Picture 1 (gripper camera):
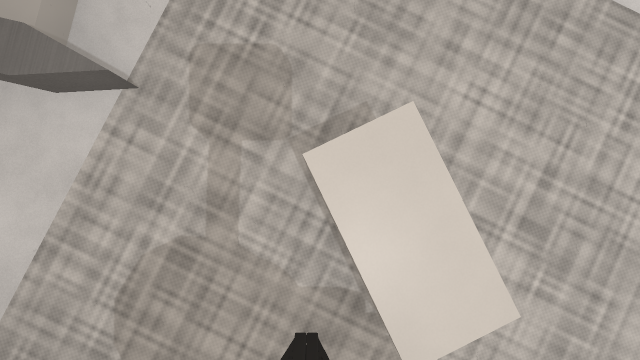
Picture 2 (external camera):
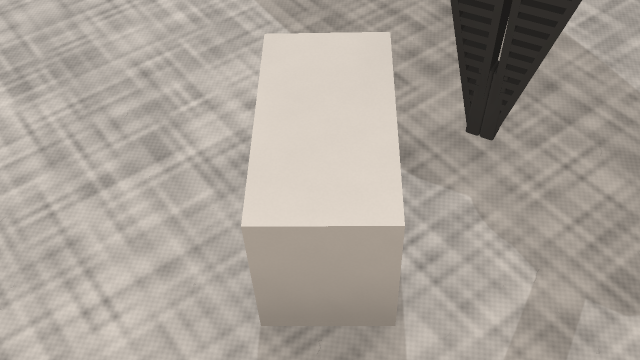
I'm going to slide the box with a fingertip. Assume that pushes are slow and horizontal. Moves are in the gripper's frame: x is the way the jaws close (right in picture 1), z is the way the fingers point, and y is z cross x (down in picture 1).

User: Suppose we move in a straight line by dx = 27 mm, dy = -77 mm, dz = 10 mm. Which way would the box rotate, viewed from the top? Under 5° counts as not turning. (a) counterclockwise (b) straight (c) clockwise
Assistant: c

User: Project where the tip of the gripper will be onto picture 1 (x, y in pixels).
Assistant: (358, 194)

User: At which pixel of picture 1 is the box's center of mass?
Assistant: (392, 226)

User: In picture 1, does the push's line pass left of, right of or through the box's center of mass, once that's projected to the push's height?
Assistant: Left of it
